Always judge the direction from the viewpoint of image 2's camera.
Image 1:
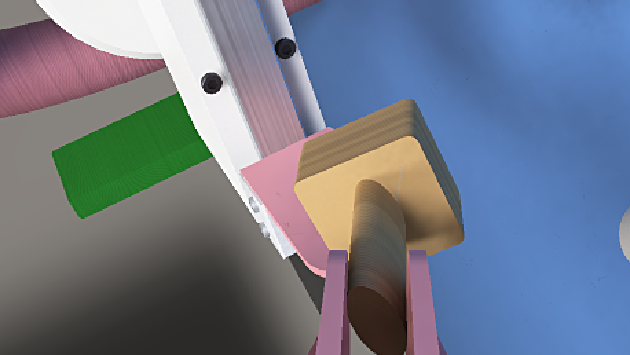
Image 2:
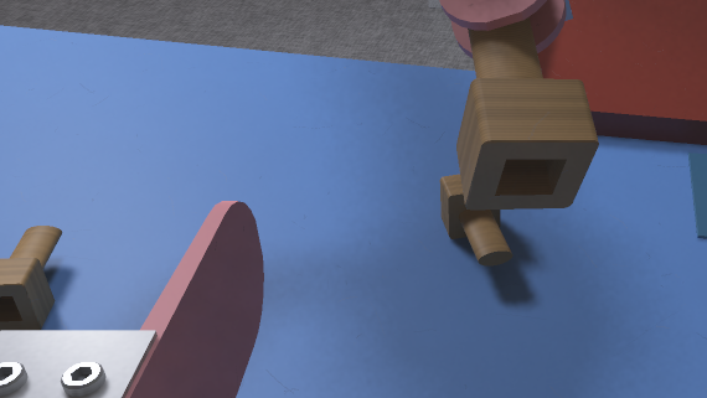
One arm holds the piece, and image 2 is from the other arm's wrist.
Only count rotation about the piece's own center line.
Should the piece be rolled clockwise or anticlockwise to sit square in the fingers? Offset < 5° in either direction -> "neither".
Anticlockwise

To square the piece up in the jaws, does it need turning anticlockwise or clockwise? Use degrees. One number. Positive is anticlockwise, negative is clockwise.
26
